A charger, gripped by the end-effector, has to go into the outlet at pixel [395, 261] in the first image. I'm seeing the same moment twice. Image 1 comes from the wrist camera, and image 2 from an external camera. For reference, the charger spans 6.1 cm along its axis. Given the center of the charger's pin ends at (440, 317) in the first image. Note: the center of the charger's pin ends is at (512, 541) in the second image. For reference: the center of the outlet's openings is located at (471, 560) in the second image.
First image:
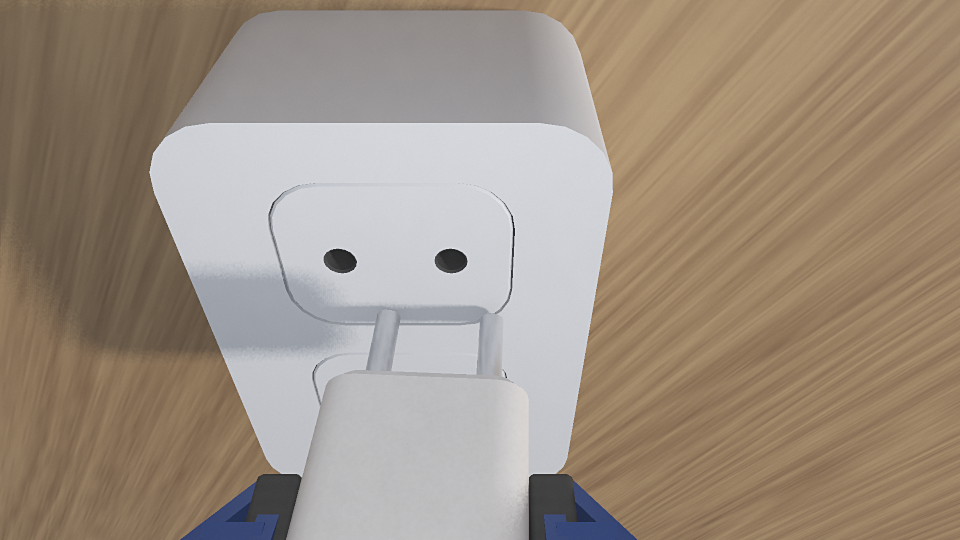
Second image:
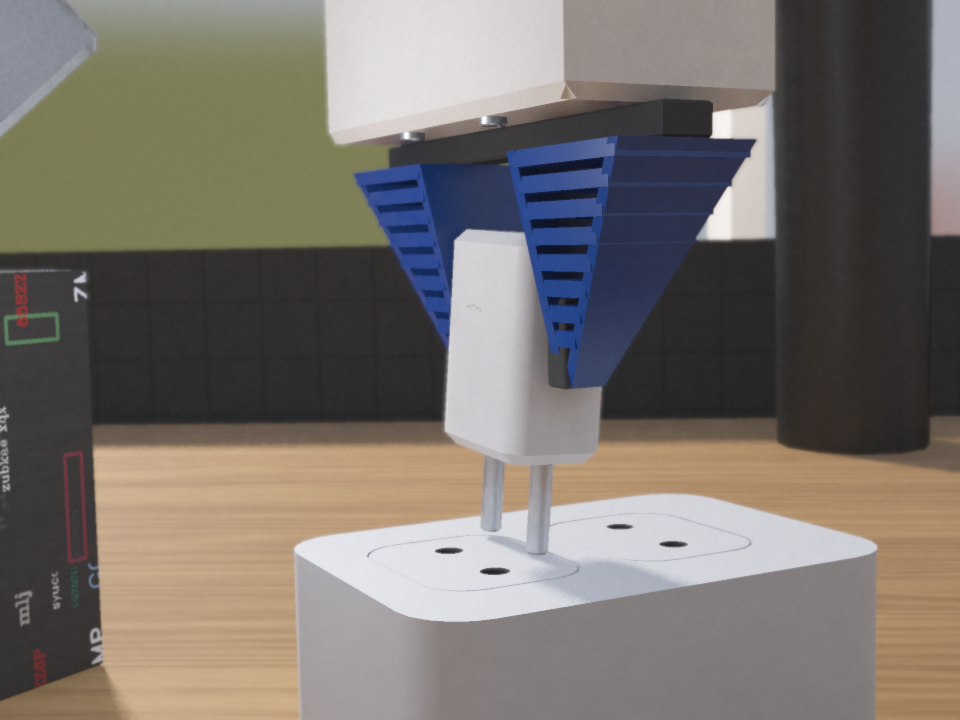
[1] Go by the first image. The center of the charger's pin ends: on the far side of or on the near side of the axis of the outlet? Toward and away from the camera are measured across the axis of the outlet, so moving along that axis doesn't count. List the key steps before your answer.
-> The first image: tip at (440, 317), outlet at (395, 261)
The second image: tip at (512, 541), outlet at (471, 560)
Let g be the gap along the axis, d the offset away from the first image's camera, and s the offset to the right in the first image
s ≈ 8.9 mm
In the first image it looks 9.0 mm out along the axis: 0.67 g + 0.74 d - 0.04 s = 9.0
In the second image it looks 3.7 mm out along the axis: 0.97 g + 0.08 d + 0.23 s = 3.7
Solving: g = 0.7 mm, d = 12.0 mm
So: far side
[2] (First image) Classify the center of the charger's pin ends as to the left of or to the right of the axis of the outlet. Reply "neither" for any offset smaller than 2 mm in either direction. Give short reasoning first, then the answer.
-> Tip at (440, 317), outlet at (395, 261)
Gap along the axis ≈ 0.8 mm
Pushed straight in, it lands at (440, 314)
Its miss has a component of 49.9 px right
Scale that way ≈ 5.63 px/mm
Offset = 49.9 / 5.63 = 8.9 mm
So: right
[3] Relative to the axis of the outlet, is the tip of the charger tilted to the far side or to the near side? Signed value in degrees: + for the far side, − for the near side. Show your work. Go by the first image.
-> Tip at (440, 317)
30 mm back along its center line: (422, 468)
If it were straight, that would be at (431, 463)
The difference has a component of 6.6 px to the far side
At about 3.51 px/mm, that's 6.6 / 3.51 = 1.9 mm
Its rear end leans asin(1.9 / 30) = 4° that way, so its tip points to the near side
So: -4
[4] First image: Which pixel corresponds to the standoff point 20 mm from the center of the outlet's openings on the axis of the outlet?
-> (382, 351)
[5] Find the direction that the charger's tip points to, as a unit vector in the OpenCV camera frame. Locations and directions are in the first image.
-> [0.05, -0.72, 0.69]
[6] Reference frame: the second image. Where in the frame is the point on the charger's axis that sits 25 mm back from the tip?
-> (520, 417)
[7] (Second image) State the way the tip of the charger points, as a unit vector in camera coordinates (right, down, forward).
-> [-0.05, 0.99, 0.11]
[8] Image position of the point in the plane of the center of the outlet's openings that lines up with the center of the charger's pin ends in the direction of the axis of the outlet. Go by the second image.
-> (513, 544)
